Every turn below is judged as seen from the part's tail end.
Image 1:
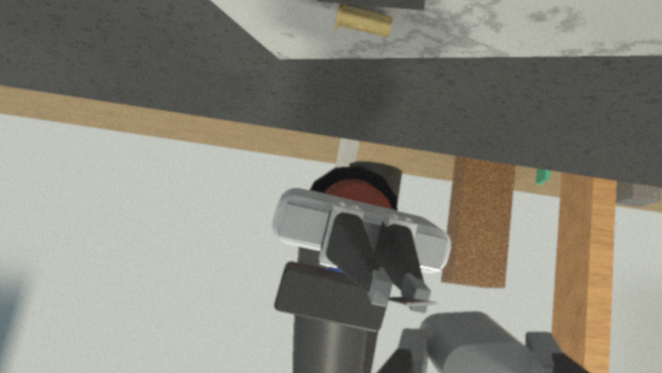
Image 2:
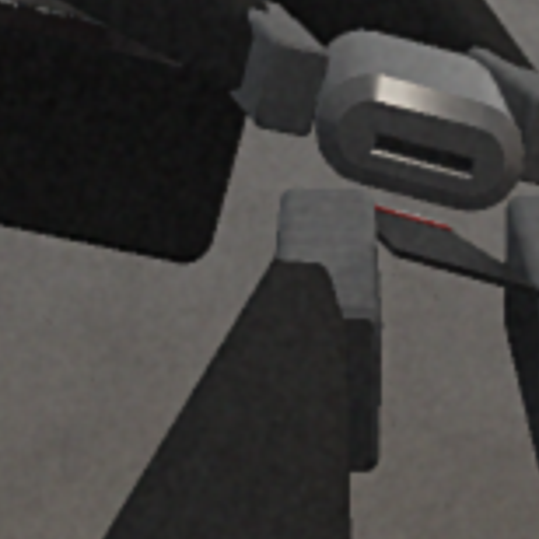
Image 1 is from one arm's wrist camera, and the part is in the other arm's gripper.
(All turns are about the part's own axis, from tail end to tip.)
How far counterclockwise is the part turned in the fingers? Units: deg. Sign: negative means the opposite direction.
-14

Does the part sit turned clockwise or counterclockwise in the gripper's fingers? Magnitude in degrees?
clockwise, 14°

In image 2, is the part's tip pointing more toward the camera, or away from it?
away
